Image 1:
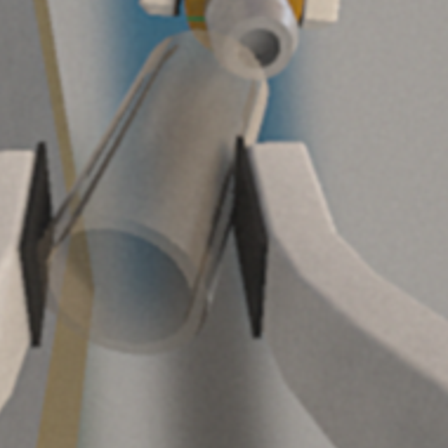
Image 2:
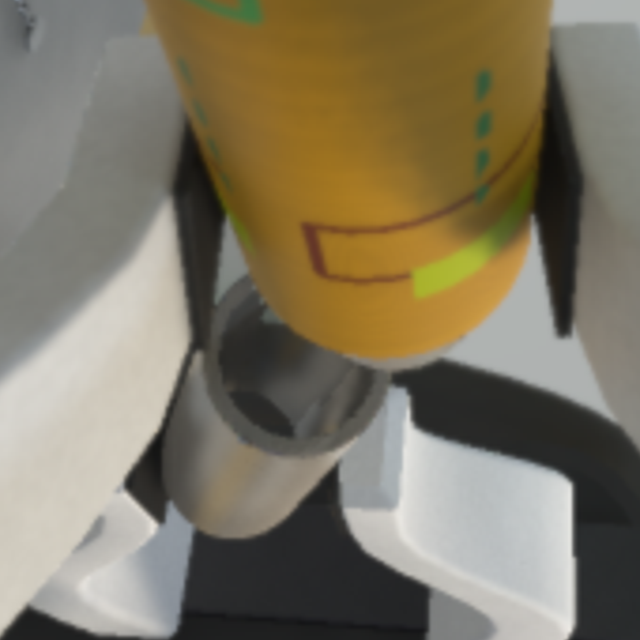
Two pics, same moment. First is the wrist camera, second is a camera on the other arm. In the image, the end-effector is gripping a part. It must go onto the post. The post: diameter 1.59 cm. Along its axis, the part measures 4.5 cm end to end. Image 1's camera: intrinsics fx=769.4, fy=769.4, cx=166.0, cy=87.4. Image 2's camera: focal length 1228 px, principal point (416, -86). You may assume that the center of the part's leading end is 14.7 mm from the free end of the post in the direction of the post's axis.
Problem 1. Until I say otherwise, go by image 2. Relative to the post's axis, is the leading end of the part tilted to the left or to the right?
Right

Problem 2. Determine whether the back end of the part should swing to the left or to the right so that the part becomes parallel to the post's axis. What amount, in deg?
16° right

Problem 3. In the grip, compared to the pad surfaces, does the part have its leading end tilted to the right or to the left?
Right

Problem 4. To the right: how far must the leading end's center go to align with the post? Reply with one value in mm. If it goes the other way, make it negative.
10.5

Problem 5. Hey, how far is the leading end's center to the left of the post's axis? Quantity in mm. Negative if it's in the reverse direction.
10.5

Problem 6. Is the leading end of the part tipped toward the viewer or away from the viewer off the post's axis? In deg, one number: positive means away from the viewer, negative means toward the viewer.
-6

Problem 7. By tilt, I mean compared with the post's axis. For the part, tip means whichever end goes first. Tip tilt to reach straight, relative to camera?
6° away from the camera.
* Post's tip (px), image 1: (258, 48)
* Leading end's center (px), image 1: (204, 86)
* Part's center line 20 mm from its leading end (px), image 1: (174, 157)
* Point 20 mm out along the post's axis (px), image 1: (278, 107)
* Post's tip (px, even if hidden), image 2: (398, 297)
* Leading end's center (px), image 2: (299, 354)
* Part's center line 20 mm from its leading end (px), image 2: (267, 404)
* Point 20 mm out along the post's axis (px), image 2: (407, 365)
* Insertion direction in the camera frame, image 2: [-0.04, -0.61, -0.79]
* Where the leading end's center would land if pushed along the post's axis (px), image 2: (281, 302)
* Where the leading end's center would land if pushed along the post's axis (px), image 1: (197, 44)
